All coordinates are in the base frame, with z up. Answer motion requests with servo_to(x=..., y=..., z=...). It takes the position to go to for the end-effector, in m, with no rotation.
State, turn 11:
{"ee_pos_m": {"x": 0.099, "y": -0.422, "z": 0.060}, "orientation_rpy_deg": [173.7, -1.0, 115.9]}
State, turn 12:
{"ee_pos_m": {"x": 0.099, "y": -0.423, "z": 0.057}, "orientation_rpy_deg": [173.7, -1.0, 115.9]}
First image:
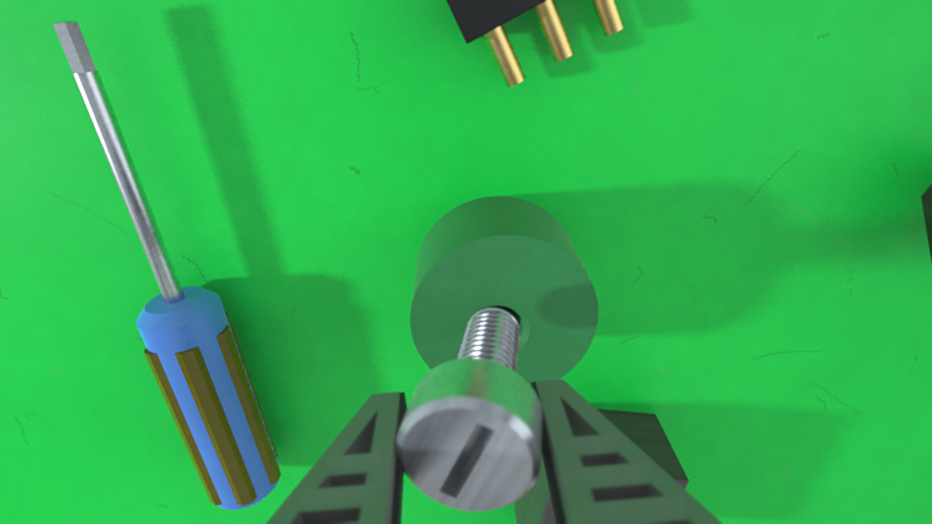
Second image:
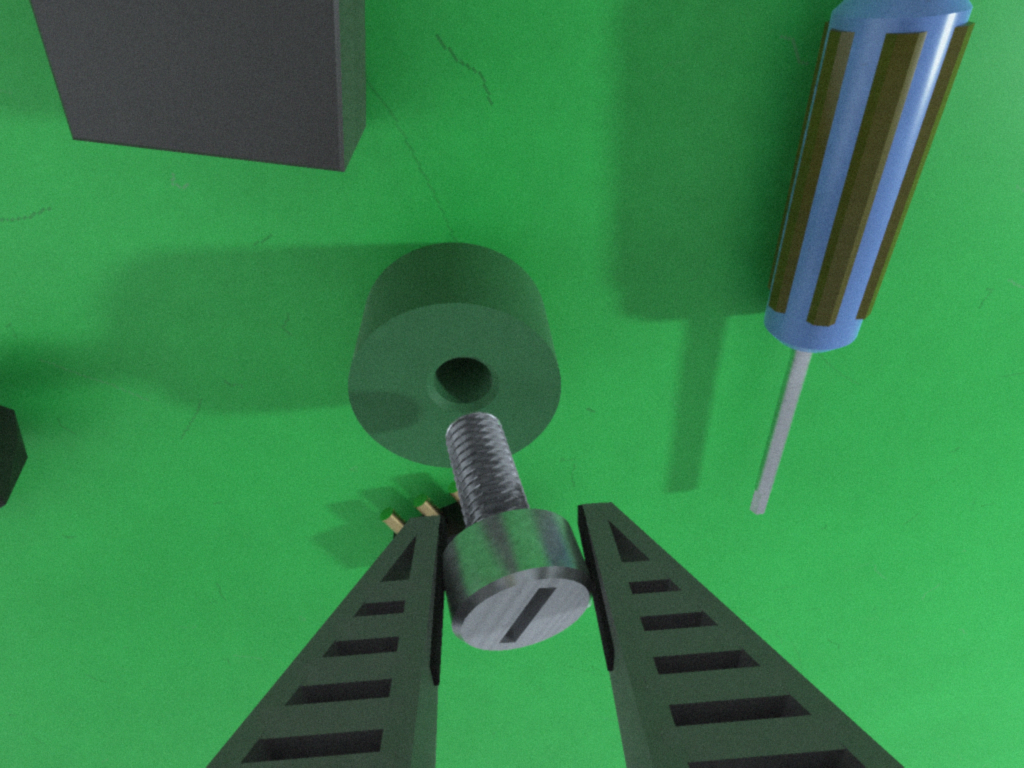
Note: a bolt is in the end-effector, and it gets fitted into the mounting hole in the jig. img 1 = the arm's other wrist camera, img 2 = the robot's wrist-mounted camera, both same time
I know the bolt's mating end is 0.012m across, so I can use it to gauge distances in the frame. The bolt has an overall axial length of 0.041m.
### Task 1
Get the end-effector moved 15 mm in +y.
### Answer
servo_to(x=0.099, y=-0.408, z=0.057)
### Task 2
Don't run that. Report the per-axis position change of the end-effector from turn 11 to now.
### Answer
{"x": 0.000, "y": -0.001, "z": -0.003}
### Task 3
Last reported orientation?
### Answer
[173.7, -1.0, 115.9]
